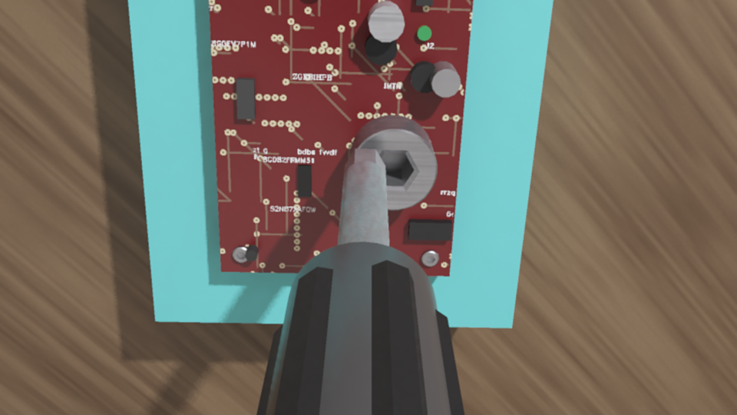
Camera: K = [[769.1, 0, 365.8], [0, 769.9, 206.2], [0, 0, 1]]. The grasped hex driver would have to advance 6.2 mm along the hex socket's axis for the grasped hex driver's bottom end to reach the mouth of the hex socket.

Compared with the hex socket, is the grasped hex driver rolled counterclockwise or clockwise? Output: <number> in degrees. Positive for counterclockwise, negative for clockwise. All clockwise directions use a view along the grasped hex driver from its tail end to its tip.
+1
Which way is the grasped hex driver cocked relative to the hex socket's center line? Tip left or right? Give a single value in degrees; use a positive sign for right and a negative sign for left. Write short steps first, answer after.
Tip at (365, 164)
50 mm back along its center line: (362, 272)
If it were straight, that would be at (371, 272)
The difference has a component of 8.0 px left
At about 6.32 px/mm, that's 8.0 / 6.32 = 1.3 mm
Its tail end leans asin(1.3 / 50) = 1° that way, so its tip points right
Answer: +1
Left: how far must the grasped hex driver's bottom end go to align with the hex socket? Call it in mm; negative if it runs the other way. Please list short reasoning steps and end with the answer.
Tip at (365, 164), hex socket at (394, 171)
Gap along the axis ≈ 6.2 mm
Pushed straight in, it lands at (364, 155)
Its miss has a component of 27.7 px left
Scale that way ≈ 4.42 px/mm
Offset = 27.7 / 4.42 = 6.3 mm
Answer: -6.3
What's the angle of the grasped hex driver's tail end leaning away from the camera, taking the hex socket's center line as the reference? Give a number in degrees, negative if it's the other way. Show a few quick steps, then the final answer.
If it were straight, the grasped hex driver would be seen about 20° from end-on
It's seen about 20° from end-on
Its tail end leans 20 - 20 = 0°
Answer: 0
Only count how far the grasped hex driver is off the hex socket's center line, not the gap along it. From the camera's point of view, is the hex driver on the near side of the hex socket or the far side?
The near side.
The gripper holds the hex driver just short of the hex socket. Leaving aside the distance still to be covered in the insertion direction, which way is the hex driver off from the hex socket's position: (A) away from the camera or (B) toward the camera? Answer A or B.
B
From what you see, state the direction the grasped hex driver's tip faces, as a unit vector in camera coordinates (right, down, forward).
[0.01, -0.39, 0.92]
